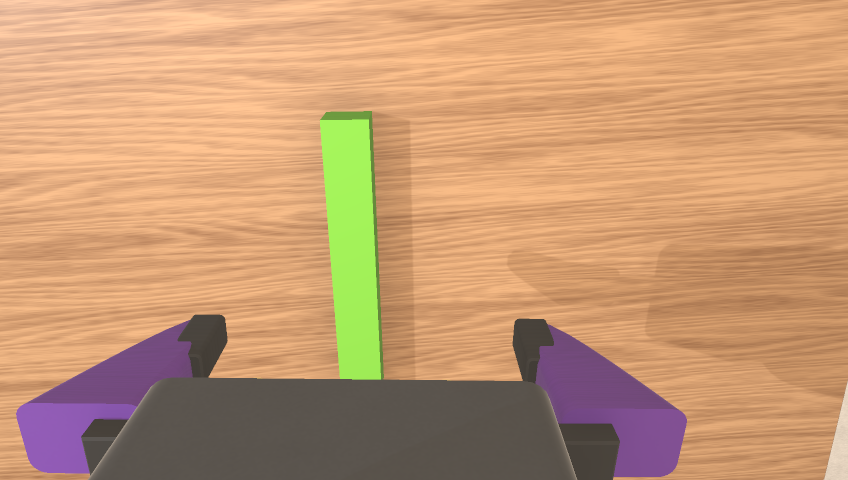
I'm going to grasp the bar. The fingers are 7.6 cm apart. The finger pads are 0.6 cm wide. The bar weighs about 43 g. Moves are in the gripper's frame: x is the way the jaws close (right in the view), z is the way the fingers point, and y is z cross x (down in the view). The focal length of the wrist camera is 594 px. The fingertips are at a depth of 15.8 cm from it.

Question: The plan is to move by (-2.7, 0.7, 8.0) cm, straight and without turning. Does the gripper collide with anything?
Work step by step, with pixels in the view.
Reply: Path of the gripper's tip: (370, 330) to (317, 240)
Height above the table: 11.5 cm to 3.5 cm
Nothing is in the way.
Answer: No.
